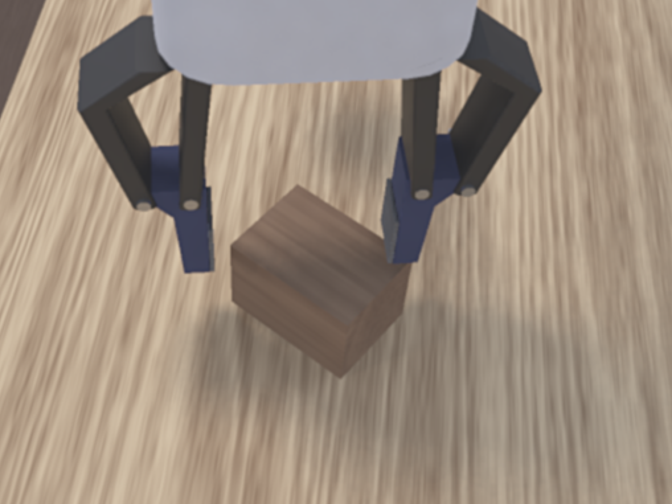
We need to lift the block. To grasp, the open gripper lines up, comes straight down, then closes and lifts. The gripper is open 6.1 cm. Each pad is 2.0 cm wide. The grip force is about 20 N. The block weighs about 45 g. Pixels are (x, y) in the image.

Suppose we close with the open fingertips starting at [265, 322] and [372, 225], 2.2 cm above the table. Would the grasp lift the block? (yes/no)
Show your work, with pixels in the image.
Way in: clear.
The fingers overlap it by 1.4 cm from their tips.
Width at the pads: 3.8 cm
Once gripped, the pads press on it head-on.
Weight: about 45 g
Center of mass: [318, 280], 0.0 cm horizontally from the middle of where it's gripped
The pads can hold that.
Answer: yes
